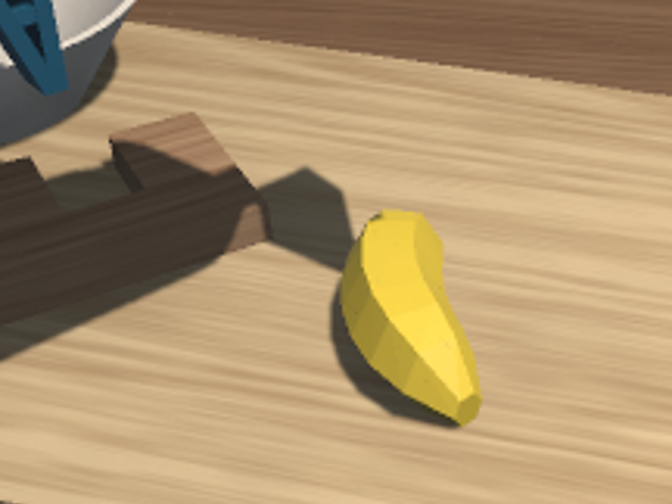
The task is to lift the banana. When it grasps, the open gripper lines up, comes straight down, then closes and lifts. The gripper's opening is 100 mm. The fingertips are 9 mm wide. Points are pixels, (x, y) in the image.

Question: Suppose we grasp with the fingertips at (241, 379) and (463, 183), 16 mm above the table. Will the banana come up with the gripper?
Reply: No
